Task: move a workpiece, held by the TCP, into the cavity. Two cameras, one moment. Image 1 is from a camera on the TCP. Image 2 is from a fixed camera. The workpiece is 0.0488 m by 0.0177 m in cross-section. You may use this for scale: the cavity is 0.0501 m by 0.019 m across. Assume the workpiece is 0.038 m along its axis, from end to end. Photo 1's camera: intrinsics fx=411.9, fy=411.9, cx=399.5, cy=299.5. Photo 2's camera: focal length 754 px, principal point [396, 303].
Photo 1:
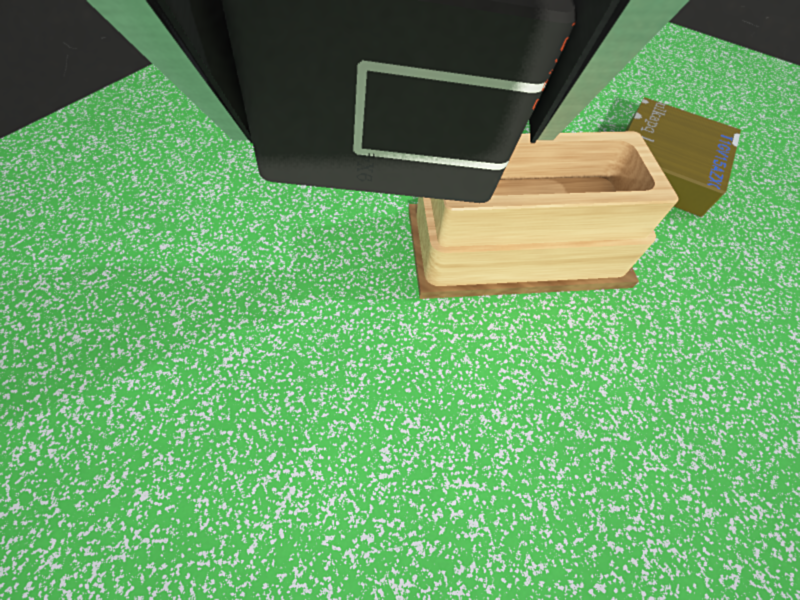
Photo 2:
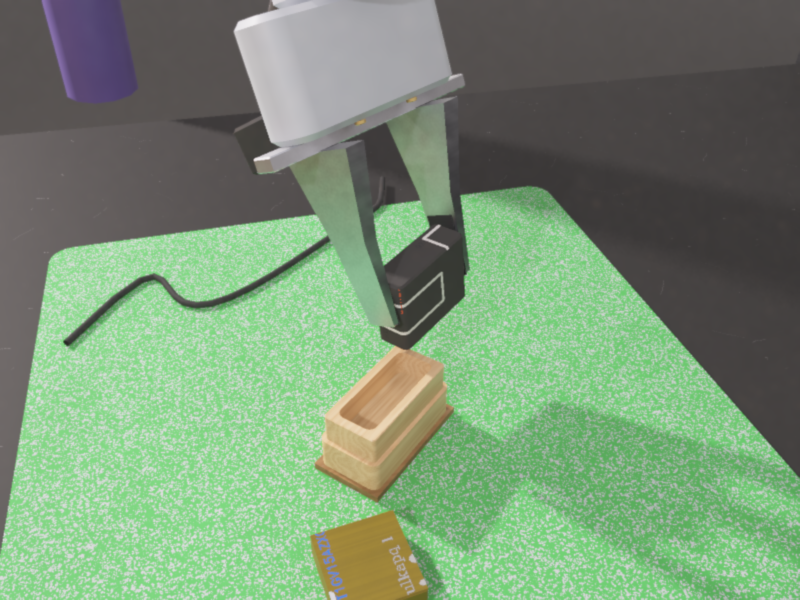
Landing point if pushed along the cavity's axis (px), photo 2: [423, 330]
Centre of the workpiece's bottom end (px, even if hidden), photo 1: [379, 165]
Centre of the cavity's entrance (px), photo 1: [551, 166]
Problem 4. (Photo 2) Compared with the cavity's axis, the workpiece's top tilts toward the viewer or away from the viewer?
Toward
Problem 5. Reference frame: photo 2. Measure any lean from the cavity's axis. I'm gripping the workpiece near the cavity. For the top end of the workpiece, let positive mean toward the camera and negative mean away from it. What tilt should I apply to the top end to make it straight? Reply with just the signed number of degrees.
-3
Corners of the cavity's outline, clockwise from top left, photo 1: [448, 144], [631, 140], [660, 190], [459, 196]
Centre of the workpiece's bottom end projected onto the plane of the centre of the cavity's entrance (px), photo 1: [379, 194]
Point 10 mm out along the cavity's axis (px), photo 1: [566, 132]
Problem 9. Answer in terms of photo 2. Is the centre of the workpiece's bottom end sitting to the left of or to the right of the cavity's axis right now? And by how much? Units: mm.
Right, 16.9 mm
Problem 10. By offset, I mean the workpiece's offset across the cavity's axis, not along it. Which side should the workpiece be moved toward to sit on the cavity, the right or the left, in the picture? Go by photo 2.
left
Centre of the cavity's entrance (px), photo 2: [386, 389]
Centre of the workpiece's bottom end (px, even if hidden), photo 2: [424, 316]
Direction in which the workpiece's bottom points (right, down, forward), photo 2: [0.10, 0.76, 0.64]
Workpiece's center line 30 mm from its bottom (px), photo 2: [419, 267]
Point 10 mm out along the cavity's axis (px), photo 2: [386, 372]
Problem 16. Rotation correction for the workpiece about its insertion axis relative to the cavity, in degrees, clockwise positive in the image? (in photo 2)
-5
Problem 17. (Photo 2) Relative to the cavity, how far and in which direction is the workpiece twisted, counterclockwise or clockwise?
It's twisted 5° clockwise.
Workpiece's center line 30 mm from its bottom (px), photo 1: [398, 17]
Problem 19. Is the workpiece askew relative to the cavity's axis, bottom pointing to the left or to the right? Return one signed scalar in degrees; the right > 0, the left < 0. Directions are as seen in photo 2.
6
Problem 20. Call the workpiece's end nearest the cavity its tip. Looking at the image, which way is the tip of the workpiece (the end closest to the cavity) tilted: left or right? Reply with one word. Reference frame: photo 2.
right
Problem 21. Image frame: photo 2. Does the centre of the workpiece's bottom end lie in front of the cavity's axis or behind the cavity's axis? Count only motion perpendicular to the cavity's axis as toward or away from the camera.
Behind
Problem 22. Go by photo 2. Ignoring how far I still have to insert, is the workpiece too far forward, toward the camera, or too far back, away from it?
It's too far back.
